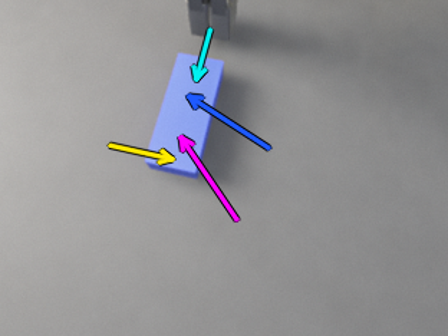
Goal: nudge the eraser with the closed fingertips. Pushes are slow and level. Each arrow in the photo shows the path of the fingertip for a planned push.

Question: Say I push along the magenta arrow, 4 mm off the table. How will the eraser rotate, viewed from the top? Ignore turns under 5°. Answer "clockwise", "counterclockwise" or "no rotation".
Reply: clockwise
